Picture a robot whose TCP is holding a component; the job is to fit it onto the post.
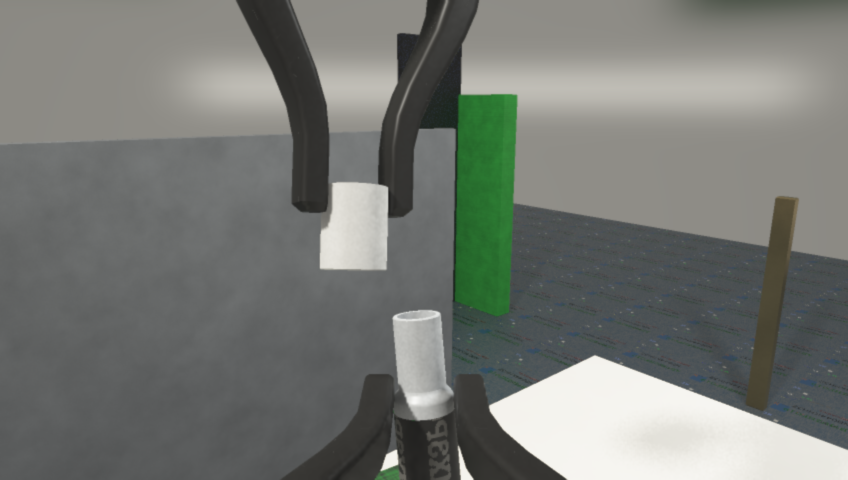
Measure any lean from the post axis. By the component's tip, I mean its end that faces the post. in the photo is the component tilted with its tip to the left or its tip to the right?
left

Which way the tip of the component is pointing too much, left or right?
It points too much to the left.

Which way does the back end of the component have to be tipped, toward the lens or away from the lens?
Toward the lens

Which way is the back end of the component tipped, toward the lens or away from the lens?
Away from the lens

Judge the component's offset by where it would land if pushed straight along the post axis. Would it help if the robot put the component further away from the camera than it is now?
No

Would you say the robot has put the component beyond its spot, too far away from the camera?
Yes

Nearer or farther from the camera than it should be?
farther

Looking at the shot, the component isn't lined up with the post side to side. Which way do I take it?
Right

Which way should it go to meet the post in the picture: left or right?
Right

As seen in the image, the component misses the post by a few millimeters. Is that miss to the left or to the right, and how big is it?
To the left, 14.8 mm
